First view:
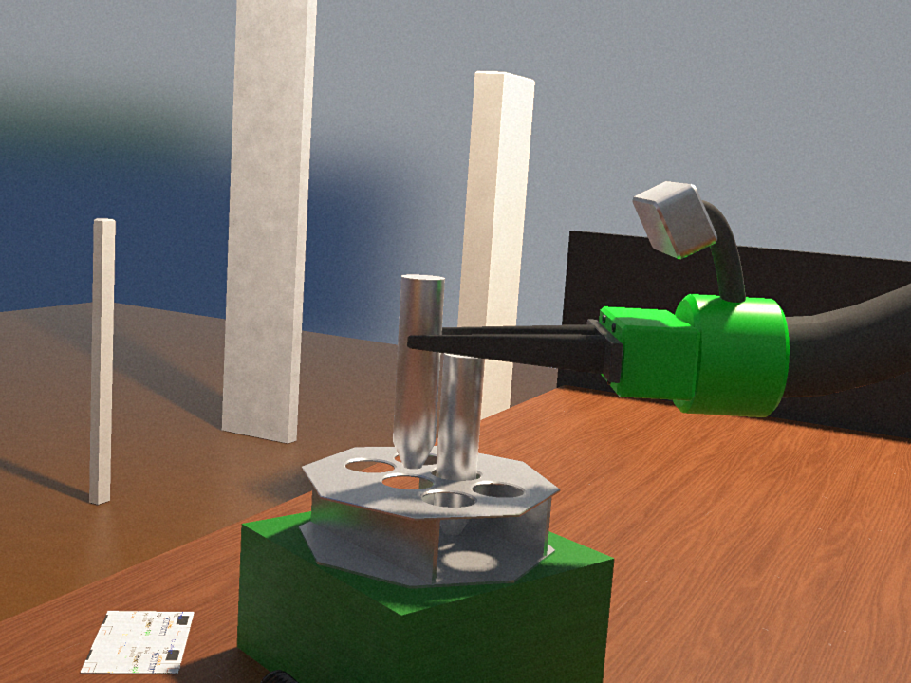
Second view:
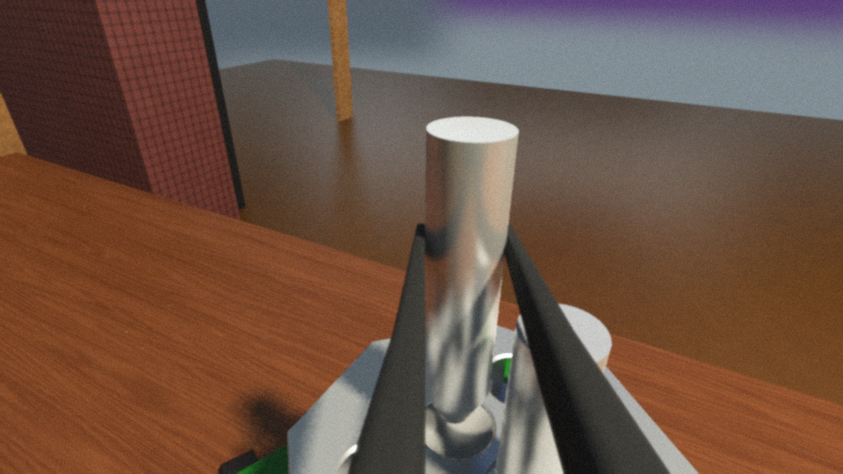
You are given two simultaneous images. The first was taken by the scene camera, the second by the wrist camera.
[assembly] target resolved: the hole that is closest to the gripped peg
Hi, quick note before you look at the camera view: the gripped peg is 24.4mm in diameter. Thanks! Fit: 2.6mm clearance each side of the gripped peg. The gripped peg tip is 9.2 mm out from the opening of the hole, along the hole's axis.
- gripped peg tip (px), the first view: (412, 466)
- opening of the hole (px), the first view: (407, 481)
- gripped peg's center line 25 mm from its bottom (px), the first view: (414, 424)
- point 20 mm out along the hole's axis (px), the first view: (409, 447)
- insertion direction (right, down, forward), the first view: [-0.07, 0.99, 0.16]
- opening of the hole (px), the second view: (455, 423)
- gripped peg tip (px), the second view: (454, 412)
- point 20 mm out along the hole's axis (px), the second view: (458, 387)
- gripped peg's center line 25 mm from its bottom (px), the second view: (457, 363)
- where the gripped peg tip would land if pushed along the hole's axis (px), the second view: (453, 428)
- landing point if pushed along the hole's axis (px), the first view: (411, 482)
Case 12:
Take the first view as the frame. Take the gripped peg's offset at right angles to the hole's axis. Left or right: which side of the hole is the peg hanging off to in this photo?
right
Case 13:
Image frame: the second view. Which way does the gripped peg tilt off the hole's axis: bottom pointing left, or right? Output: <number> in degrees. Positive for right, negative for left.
0
